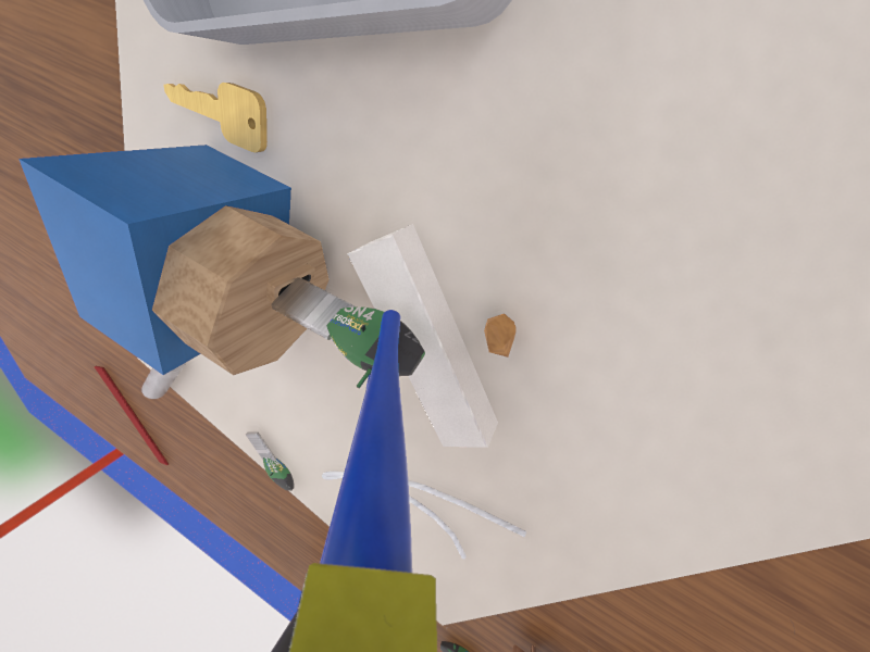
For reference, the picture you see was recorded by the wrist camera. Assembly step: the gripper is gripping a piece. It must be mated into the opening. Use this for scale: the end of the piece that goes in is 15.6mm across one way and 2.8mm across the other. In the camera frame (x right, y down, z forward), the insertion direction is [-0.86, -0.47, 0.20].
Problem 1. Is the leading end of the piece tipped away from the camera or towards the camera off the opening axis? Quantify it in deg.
Away, 5°

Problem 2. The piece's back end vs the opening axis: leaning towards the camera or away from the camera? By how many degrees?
Towards, 5°

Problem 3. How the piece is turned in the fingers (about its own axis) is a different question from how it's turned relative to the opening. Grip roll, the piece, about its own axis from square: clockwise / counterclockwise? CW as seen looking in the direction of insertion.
Counterclockwise

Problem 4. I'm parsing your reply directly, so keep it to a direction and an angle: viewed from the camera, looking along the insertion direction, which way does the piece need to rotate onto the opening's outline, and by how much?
clockwise 26°

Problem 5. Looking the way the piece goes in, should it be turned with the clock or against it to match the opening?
With it

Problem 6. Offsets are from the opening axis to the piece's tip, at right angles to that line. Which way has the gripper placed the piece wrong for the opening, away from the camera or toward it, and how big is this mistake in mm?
Toward the camera, 3.5 mm.

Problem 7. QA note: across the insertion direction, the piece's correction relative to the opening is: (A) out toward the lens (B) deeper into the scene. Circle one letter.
B
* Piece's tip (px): (285, 292)
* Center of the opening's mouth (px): (295, 285)
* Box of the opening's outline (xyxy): [279, 274, 310, 298]
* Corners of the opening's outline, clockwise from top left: (279, 289), (310, 274), (309, 281), (279, 298)
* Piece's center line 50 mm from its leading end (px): (400, 354)

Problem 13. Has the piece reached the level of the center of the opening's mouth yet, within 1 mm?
Yes
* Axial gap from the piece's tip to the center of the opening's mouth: 0.3 mm
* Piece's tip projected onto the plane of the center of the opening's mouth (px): (285, 292)
